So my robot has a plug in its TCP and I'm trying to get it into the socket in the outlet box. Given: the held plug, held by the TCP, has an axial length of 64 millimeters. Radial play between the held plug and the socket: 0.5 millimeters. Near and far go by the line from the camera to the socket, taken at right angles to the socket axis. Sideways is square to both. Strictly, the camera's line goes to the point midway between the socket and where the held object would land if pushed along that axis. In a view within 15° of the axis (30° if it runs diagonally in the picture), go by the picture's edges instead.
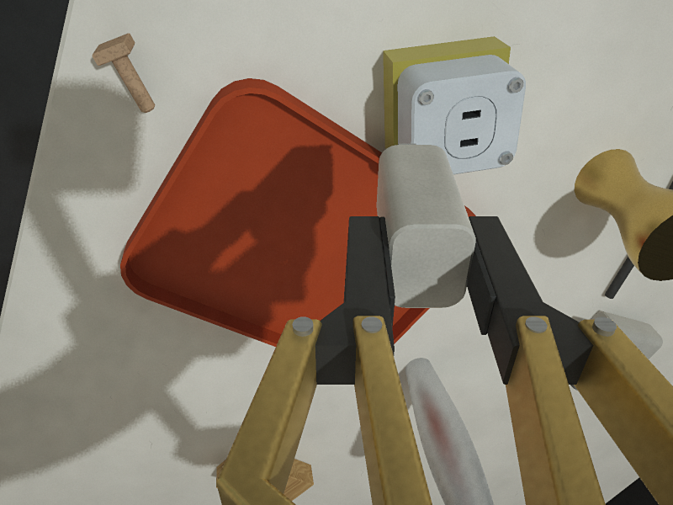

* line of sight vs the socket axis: 33°
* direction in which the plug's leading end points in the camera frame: [0.00, -0.61, 0.79]
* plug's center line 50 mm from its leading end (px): [423, 241]
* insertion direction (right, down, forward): [-0.17, -0.59, 0.79]
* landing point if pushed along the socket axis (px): [386, 128]
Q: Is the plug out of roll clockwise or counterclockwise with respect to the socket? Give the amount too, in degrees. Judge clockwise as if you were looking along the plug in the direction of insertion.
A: clockwise, 4°
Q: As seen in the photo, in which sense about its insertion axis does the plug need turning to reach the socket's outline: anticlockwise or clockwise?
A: anticlockwise
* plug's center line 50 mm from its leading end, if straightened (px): [451, 237]
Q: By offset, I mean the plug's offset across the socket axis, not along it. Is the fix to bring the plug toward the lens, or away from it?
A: Away from the lens, 25.3 mm.
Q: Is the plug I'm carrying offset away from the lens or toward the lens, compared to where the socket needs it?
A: It's offset toward the lens.
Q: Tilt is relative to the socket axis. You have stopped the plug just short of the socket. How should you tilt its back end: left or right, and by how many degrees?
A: Right, 8°
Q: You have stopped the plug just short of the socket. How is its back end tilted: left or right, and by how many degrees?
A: Left, 8°
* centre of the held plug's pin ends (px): [405, 160]
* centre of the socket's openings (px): [470, 128]
